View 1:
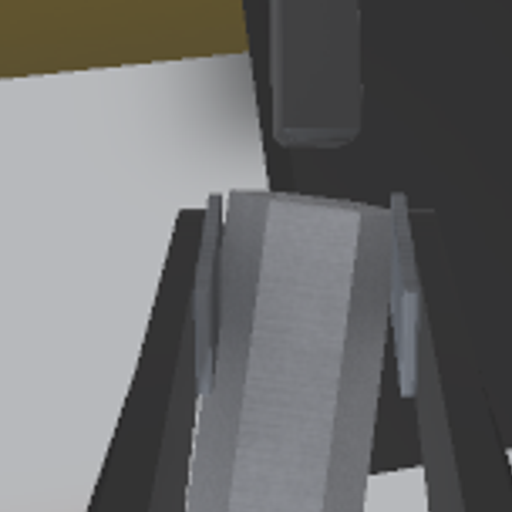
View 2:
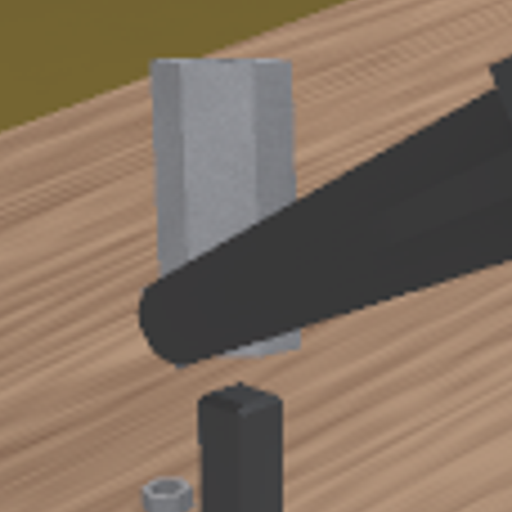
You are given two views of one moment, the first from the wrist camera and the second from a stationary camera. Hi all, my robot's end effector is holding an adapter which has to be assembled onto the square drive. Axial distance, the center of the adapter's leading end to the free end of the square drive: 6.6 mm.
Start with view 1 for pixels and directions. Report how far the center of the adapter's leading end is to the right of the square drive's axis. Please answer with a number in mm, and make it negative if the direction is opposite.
0
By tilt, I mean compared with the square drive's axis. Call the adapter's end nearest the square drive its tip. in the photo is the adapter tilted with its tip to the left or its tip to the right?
right
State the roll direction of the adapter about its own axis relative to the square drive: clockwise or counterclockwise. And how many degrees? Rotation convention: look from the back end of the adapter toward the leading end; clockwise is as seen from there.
10° counterclockwise
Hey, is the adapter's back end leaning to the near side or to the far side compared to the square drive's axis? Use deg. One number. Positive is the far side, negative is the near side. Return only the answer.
7
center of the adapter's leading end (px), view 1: (315, 200)
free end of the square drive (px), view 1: (316, 144)
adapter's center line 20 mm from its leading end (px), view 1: (293, 366)
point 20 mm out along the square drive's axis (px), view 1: (319, 313)
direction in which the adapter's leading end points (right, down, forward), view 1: [0.13, -0.99, 0.06]
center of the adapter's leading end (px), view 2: (231, 349)
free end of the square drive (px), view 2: (240, 393)
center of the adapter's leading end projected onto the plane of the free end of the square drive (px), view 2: (231, 390)
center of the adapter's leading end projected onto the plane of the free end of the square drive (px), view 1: (314, 145)
